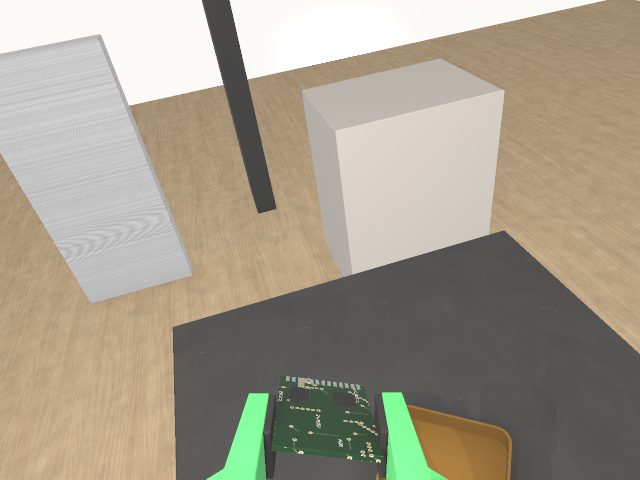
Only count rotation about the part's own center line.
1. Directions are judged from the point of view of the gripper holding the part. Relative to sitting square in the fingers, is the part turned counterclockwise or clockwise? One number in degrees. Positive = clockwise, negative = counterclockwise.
9
